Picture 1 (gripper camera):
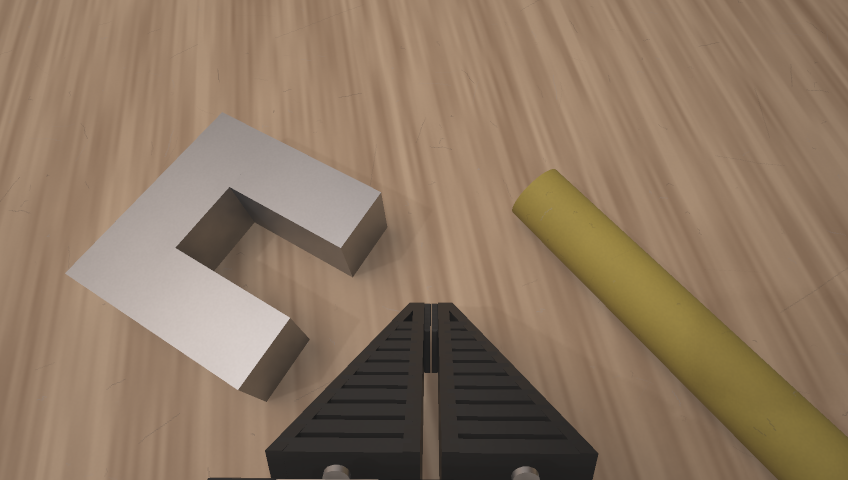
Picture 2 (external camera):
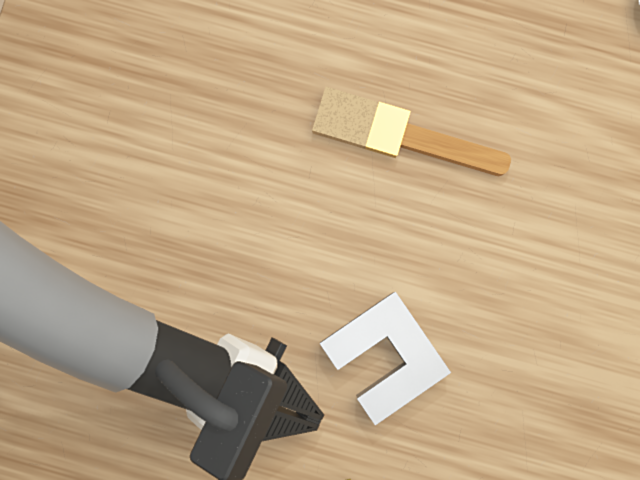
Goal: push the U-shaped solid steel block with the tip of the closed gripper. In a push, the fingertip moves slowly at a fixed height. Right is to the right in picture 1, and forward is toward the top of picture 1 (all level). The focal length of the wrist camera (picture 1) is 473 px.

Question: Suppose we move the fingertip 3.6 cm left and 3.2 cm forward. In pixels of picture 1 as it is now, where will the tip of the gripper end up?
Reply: (328, 233)

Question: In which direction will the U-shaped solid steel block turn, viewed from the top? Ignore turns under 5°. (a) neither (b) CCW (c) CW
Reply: b

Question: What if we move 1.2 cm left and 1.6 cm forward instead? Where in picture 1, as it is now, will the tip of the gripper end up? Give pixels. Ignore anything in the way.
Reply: (394, 275)

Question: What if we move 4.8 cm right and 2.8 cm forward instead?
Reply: (569, 244)

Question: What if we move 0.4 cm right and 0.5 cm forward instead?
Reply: (442, 308)
